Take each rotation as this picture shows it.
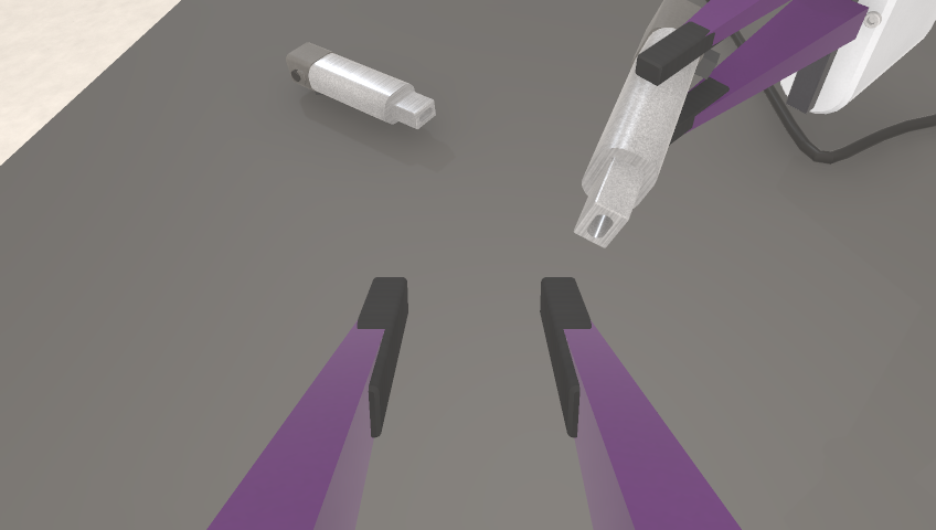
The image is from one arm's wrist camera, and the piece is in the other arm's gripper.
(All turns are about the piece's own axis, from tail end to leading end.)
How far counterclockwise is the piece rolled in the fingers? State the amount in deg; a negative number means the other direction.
-20
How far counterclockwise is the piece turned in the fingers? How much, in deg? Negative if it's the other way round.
-20
